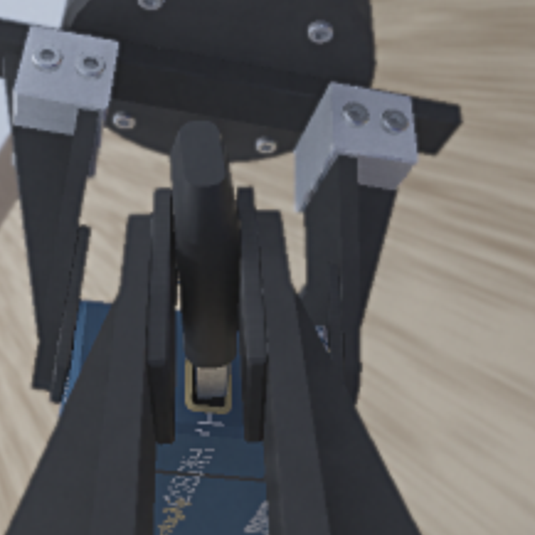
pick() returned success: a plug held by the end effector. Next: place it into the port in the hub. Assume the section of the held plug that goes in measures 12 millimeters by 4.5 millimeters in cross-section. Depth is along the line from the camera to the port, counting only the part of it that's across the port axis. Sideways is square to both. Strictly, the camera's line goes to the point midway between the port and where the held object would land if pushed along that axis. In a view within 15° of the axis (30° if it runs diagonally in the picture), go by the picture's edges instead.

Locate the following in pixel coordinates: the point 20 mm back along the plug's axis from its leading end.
(205, 281)
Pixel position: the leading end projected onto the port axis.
(210, 362)
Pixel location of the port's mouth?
(208, 367)
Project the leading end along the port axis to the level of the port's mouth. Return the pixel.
(206, 367)
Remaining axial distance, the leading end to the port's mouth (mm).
1.4 mm
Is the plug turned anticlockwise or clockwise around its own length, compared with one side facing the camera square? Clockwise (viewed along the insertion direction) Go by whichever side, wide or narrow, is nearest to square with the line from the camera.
Anticlockwise
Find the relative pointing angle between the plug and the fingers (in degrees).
90°
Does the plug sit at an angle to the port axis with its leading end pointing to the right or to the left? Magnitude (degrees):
Right, 14°
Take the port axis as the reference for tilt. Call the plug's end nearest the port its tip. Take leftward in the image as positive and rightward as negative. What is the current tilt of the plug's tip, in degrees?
-14°
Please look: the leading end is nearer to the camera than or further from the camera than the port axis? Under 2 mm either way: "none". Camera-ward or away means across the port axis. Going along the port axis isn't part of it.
none
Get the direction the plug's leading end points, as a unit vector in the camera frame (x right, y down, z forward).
[0.02, 0.73, 0.68]
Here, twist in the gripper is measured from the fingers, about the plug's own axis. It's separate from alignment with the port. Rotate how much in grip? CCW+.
-5°
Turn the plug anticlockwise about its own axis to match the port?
No
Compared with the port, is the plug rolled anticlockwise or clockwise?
Anticlockwise
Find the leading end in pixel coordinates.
(208, 362)
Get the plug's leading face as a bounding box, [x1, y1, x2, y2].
[190, 327, 227, 399]
